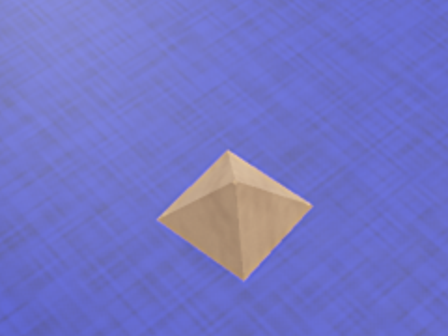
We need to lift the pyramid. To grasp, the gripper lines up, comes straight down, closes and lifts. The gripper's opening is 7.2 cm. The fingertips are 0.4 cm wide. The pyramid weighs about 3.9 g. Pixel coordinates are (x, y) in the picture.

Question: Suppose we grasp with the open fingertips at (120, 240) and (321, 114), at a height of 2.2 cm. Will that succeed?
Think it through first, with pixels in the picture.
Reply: Way in: clear.
Between the pads: nothing. They close 0.6 cm short of it.
Answer: No.
